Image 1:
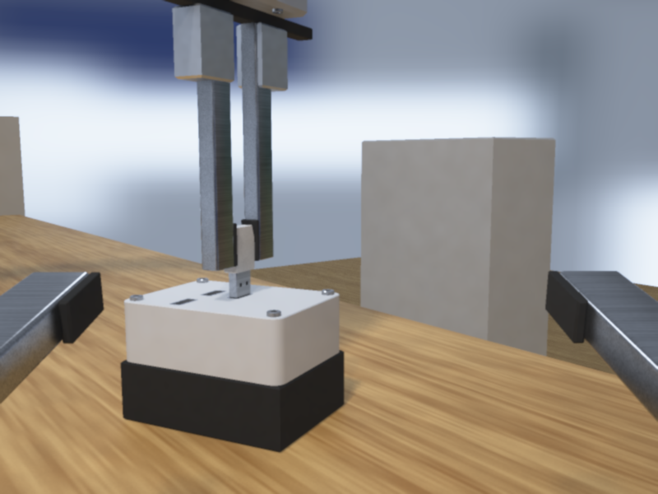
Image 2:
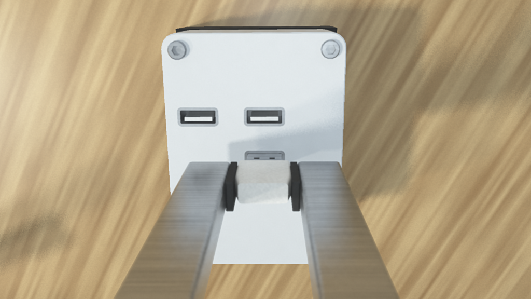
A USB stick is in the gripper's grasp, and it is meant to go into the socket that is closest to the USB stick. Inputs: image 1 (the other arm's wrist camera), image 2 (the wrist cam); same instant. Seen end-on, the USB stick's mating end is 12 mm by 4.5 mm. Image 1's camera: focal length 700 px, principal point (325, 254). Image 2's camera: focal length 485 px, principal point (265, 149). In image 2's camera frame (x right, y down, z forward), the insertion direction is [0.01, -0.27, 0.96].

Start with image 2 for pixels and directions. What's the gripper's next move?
It's lined up and straight, so guide it straight in.

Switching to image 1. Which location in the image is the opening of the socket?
(240, 295)

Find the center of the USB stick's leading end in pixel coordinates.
(240, 295)

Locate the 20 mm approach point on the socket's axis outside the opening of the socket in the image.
(239, 254)

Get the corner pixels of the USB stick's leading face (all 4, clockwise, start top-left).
(228, 297), (243, 292), (250, 293), (236, 298)

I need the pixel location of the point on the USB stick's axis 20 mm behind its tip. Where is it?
(239, 253)

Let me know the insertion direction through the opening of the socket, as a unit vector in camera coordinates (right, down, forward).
[0.00, 0.99, 0.14]

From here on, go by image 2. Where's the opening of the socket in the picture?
(264, 159)

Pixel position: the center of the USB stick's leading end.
(264, 159)

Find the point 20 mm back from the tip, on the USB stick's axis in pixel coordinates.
(263, 178)

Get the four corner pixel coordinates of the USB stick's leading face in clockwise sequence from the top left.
(247, 153), (281, 153), (281, 165), (247, 165)

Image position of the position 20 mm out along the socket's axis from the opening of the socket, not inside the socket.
(263, 178)

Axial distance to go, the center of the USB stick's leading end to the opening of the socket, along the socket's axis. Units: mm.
0 mm

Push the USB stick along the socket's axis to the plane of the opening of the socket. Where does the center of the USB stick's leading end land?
(264, 159)

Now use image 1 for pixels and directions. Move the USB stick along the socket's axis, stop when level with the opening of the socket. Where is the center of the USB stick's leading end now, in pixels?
(240, 295)
